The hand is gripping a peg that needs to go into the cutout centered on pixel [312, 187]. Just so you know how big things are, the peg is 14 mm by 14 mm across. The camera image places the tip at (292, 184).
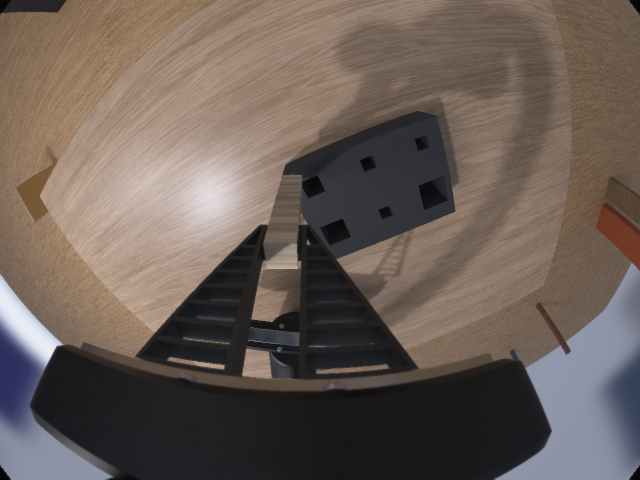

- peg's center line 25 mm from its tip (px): (290, 198)
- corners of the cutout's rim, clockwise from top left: (299, 182), (317, 175), (325, 191), (308, 198)
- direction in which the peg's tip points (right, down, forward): [-0.04, -0.56, 0.82]
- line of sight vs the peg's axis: 22 deg
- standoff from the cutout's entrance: 14.4 mm
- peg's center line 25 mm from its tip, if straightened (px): (290, 198)
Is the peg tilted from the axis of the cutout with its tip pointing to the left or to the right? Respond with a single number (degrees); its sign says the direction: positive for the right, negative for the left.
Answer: 0
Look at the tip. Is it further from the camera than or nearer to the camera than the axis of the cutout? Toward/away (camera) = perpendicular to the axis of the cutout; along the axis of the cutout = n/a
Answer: nearer
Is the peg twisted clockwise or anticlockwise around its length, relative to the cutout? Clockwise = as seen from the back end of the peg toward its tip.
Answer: clockwise
